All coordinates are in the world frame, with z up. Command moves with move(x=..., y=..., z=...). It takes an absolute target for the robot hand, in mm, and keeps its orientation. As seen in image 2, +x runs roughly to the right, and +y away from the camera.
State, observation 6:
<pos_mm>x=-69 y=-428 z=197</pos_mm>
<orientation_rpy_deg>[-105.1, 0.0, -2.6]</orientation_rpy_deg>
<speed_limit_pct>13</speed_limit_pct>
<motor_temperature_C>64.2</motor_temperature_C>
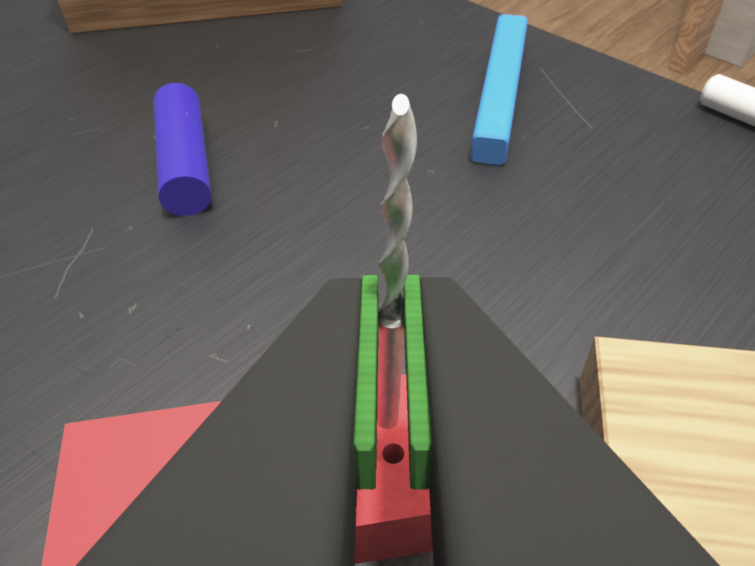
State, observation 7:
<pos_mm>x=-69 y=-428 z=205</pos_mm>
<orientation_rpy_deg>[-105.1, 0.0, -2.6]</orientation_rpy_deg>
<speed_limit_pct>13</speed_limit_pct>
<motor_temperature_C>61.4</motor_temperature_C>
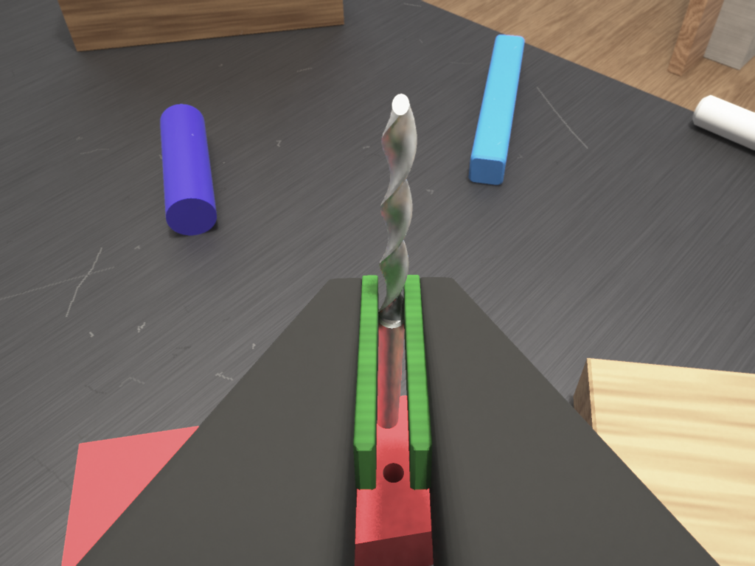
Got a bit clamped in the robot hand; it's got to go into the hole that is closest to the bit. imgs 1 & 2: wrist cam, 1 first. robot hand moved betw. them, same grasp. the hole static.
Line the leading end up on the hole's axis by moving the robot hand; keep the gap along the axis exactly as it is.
move(x=-68, y=-428, z=205)

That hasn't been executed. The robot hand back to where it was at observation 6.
move(x=-69, y=-428, z=197)

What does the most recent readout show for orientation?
[-105.1, 0.0, -2.6]
